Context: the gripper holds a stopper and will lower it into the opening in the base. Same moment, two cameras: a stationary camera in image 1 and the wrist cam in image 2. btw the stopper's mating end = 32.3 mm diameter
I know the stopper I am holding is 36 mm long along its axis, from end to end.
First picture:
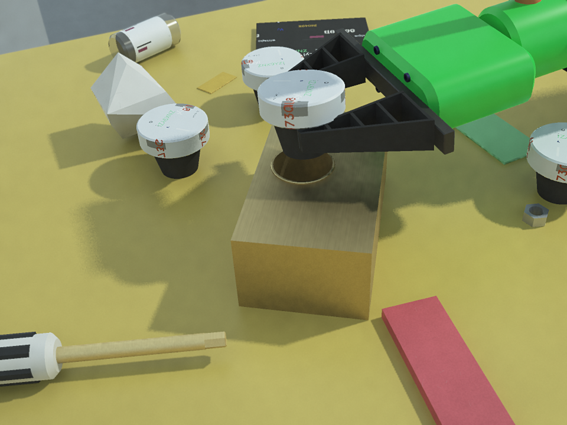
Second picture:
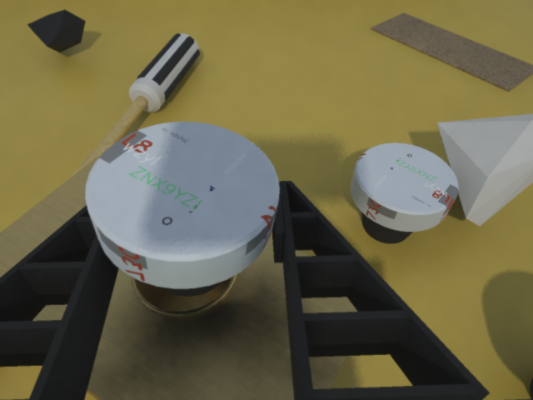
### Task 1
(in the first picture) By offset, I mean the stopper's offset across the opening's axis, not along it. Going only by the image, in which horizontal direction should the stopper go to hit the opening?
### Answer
Leftward

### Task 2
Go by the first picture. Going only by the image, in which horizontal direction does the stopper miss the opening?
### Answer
Rightward

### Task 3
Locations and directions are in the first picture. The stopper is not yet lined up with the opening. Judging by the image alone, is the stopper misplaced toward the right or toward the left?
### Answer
Toward the right

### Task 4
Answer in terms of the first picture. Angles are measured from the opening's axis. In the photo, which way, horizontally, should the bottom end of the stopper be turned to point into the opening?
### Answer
Left

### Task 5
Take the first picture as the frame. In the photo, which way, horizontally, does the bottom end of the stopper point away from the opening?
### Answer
Right

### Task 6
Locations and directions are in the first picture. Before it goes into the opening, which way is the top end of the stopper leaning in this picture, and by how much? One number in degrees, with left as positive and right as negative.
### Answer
2°

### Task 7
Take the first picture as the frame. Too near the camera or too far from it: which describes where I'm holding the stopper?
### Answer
Too far from it.

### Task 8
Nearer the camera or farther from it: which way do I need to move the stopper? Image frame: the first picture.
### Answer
Nearer the camera.

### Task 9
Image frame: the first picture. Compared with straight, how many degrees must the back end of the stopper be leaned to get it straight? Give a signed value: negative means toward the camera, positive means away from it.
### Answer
-6°
